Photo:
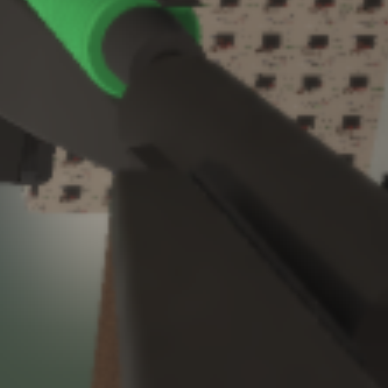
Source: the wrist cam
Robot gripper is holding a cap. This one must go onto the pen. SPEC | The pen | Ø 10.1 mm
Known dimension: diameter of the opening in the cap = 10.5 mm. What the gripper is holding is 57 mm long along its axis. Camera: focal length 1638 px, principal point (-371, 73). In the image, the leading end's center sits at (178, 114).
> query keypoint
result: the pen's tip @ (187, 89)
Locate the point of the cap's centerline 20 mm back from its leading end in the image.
(249, 177)
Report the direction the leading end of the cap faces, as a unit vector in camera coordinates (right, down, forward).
[-0.02, -0.28, 0.96]
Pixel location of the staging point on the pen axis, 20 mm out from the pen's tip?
(248, 150)
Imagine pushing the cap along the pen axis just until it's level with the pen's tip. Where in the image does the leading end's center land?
(162, 97)
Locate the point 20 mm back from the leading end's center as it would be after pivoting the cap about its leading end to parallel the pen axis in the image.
(240, 181)
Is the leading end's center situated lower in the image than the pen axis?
Yes
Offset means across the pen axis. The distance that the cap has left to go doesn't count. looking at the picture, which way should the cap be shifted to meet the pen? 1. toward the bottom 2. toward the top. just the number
2
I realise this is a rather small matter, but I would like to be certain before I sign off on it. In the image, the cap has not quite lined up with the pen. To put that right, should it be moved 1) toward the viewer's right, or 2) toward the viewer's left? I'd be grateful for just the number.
1
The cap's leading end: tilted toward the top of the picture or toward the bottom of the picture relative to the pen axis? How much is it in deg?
Down, 1 deg
